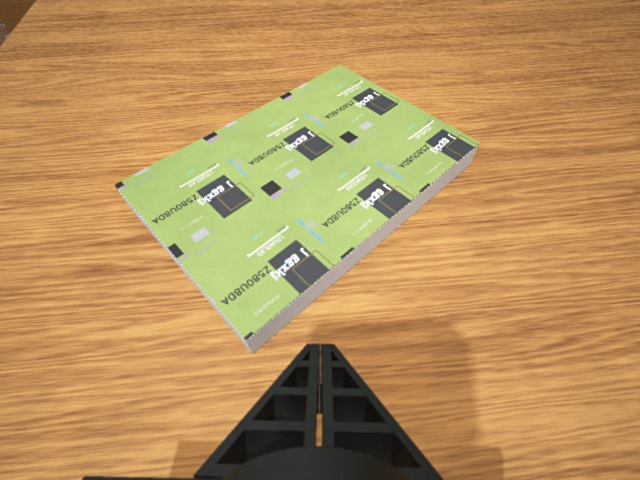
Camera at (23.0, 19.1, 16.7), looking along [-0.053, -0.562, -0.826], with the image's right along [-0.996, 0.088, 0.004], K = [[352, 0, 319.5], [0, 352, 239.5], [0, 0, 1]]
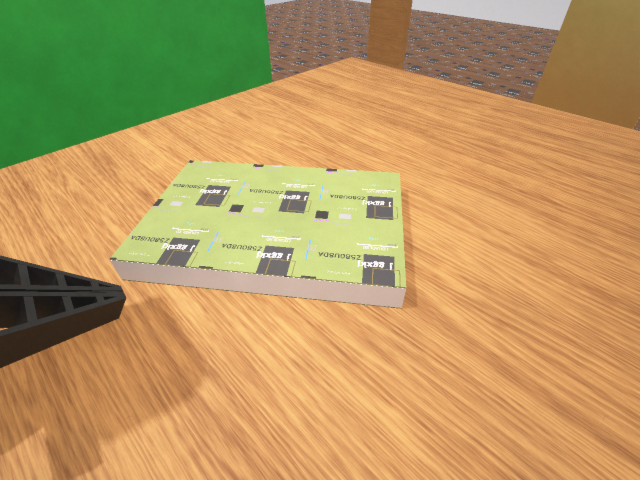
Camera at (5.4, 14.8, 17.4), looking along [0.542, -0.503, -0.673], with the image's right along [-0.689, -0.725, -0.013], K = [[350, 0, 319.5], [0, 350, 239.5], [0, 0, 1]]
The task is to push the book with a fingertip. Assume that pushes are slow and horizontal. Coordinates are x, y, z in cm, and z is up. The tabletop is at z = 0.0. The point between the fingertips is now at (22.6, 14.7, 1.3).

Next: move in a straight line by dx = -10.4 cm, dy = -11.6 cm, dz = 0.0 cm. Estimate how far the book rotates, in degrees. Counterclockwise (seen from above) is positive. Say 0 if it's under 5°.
0

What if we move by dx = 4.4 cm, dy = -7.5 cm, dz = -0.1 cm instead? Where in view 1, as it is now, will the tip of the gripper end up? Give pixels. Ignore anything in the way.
(228, 226)

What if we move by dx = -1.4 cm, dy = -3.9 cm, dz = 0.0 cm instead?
(341, 276)
